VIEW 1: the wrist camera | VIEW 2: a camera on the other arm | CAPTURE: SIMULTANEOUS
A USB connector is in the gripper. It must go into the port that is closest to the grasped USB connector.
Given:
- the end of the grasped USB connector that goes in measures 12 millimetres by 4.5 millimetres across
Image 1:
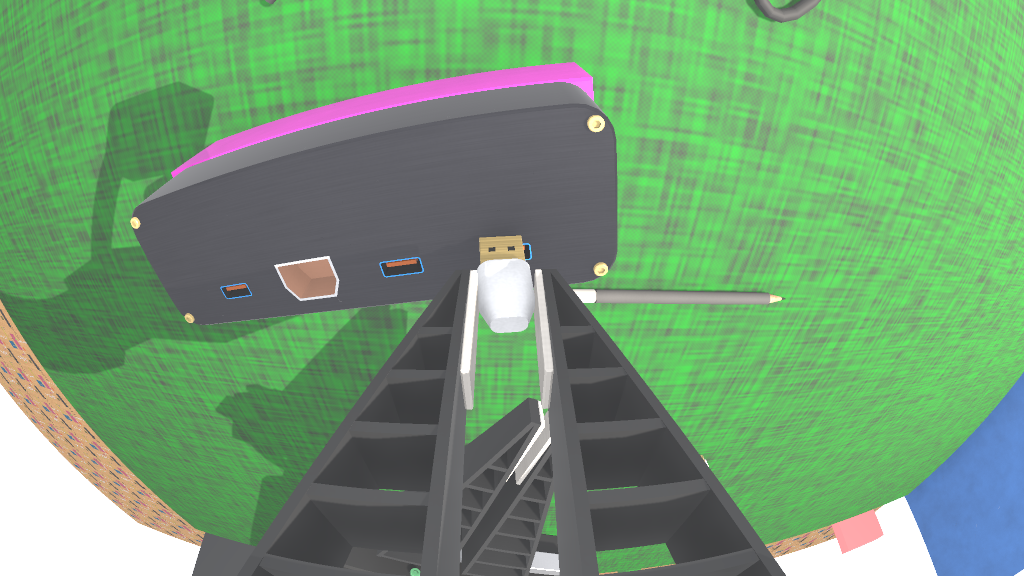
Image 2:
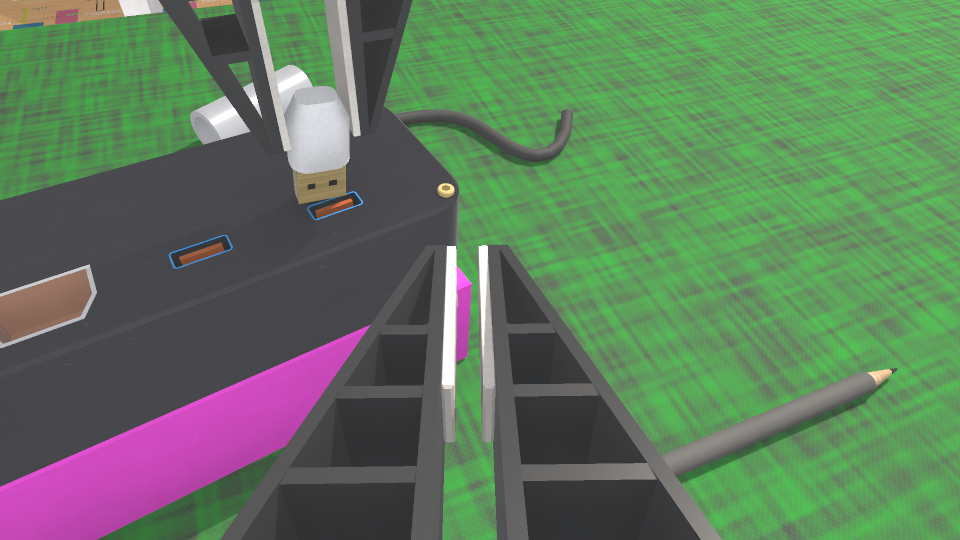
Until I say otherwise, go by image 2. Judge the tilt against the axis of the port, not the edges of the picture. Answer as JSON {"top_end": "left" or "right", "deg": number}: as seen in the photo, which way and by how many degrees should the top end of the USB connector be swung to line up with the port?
{"top_end": "left", "deg": 5}
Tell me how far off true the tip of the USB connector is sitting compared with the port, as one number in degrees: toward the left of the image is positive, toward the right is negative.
5°
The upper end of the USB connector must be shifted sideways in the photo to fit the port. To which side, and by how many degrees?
Left, 5°
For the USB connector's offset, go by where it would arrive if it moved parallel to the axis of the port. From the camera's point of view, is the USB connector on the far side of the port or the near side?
The far side
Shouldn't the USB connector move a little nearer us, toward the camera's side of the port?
Yes
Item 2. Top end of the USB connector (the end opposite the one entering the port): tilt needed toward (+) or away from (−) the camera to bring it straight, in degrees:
-8°
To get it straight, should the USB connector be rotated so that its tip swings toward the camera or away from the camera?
Toward the camera
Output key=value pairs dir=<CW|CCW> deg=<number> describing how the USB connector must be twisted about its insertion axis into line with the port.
dir=CCW deg=8
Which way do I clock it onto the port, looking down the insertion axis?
Counterclockwise
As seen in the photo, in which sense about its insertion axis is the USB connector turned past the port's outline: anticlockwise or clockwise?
clockwise
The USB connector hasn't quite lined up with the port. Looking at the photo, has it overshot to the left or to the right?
It has overshot to the left.
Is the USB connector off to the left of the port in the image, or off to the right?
It's off to the left.
